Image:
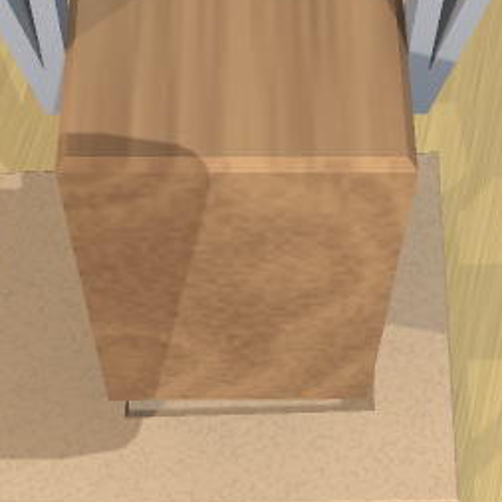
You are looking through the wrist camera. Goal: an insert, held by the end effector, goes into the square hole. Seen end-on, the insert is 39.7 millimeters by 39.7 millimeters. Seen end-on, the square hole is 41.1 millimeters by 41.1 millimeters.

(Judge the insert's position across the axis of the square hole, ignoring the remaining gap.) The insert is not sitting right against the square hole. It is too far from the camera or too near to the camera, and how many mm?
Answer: Too near to the camera, by 2.9 mm.
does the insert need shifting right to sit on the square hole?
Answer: yes
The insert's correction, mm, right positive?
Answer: 1.5 mm
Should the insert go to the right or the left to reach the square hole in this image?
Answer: The right
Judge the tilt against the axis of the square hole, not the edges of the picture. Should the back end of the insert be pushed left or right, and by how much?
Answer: Left, 7°
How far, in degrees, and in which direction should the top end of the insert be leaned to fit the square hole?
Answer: 7° to the left
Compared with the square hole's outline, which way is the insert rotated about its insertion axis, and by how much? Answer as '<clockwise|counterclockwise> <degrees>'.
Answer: counterclockwise 2
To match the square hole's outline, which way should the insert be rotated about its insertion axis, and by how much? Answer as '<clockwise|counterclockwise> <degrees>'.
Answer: clockwise 2
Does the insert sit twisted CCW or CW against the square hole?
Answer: It sits twisted 2° CCW.
